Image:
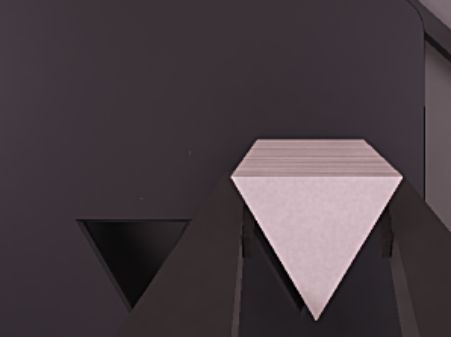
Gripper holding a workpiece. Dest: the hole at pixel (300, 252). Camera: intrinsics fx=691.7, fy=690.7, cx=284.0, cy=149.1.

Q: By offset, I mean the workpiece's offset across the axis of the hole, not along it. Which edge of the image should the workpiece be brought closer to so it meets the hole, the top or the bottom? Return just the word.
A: bottom
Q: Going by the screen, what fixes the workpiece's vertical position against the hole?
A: Bring it lower
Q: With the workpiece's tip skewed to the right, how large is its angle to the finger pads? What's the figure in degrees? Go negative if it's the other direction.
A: 1
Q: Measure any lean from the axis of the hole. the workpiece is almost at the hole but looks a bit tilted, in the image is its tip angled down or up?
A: its tip is angled up.
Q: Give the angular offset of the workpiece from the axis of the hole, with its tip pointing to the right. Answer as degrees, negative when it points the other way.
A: 1
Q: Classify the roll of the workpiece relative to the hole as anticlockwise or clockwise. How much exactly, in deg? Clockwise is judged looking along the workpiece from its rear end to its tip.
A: 0 degrees
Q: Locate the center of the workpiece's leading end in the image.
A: (310, 169)
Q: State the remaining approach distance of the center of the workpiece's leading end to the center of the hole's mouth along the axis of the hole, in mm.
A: Can't tell exactly from nearly end-on: roughly 0 to 10 mm. A look from the side would help.
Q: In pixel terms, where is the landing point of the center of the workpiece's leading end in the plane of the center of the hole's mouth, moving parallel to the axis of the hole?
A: (309, 169)
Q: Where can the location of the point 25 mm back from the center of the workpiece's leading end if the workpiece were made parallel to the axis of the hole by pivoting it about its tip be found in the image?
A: (313, 172)
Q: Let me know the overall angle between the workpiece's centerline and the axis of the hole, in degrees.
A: 6
